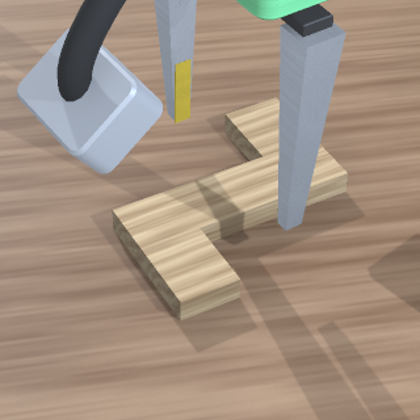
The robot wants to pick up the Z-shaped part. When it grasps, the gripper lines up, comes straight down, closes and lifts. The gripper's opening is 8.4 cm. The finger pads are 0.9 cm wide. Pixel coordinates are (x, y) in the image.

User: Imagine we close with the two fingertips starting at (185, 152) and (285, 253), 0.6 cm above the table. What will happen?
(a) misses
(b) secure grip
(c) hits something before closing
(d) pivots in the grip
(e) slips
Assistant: b
